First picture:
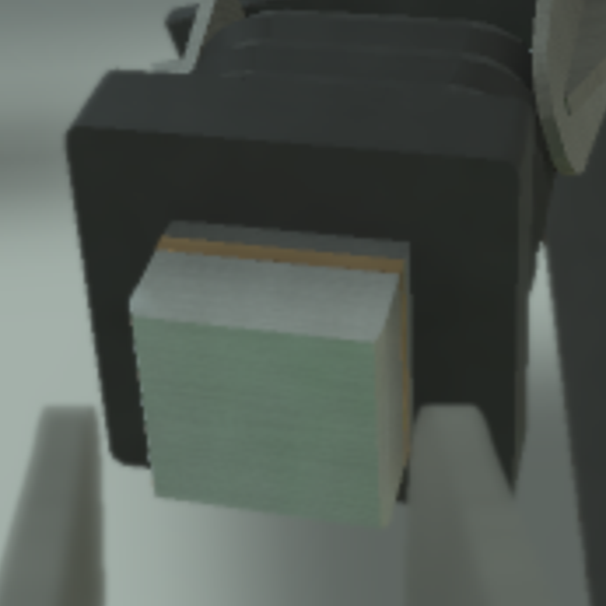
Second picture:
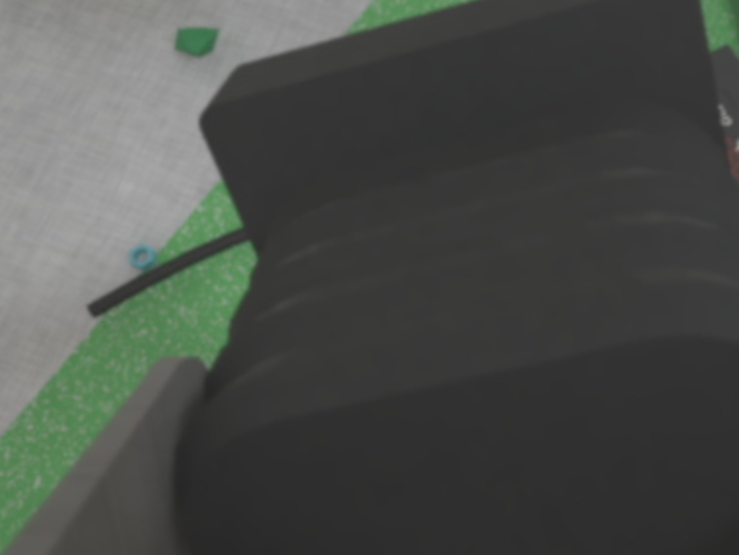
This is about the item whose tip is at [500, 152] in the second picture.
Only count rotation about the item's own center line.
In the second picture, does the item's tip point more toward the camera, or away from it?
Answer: away

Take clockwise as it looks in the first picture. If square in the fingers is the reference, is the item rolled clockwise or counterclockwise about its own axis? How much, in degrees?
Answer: clockwise, 16°

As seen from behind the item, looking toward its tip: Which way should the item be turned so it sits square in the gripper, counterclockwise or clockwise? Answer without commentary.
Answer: clockwise

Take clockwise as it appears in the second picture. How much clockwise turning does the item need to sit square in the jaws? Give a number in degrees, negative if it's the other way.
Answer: 16
